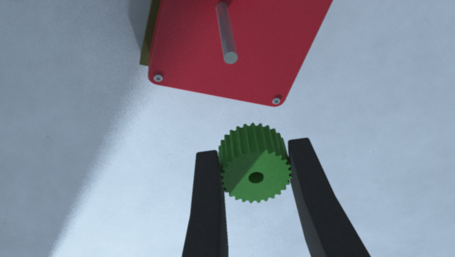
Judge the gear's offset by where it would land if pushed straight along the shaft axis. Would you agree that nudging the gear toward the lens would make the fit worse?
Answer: No
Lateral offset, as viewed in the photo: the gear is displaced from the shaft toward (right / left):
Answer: Right
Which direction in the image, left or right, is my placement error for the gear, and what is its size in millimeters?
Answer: Right, 1.5 mm
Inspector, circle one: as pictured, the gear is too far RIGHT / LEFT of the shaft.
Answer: Right
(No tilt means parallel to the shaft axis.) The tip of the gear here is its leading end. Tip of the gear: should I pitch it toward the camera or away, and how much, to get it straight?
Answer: Toward, 5°
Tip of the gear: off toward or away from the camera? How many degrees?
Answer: Away, 5°
